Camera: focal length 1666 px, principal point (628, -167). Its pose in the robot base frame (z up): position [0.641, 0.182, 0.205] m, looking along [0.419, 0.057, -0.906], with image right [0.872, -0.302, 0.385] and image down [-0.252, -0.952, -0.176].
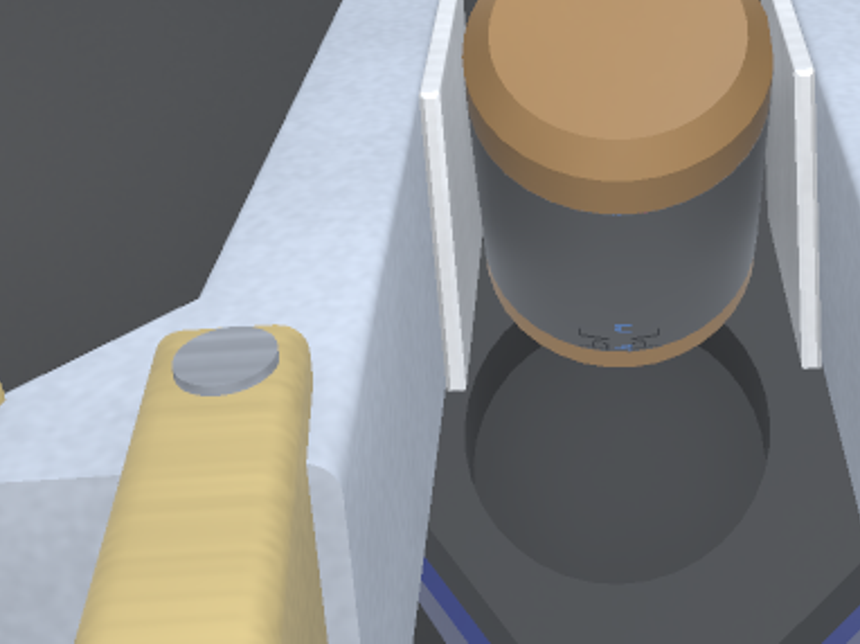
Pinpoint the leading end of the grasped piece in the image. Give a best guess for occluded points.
(620, 253)

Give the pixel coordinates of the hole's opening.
(617, 423)

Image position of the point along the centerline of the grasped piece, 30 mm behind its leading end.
(618, 38)

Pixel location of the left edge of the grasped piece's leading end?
(511, 258)

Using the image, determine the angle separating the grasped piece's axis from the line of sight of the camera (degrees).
30 deg

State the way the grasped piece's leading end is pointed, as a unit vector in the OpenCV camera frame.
[0.00, 0.69, 0.72]

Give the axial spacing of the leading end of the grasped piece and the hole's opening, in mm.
42.2 mm

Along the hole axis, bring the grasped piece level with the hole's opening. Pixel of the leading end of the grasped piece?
(628, 441)

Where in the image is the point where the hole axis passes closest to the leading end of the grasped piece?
(606, 233)

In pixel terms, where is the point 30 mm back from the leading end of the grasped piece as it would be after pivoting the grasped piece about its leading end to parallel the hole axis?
(612, 57)

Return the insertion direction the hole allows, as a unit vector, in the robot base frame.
[0.17, -0.58, -0.79]

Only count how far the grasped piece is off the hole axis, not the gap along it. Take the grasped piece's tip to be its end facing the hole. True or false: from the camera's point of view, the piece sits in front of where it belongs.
True

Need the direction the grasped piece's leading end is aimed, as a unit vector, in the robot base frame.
[0.13, -0.62, -0.77]

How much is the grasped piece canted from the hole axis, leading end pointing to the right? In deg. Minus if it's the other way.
-1

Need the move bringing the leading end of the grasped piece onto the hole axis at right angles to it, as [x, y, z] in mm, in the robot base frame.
[-0.1, 1.7, -1.3]

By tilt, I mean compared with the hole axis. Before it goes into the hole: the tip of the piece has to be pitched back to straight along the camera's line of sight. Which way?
Away from the lens

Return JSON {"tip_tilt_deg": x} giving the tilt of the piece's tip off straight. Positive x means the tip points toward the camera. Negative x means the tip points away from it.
{"tip_tilt_deg": 3}
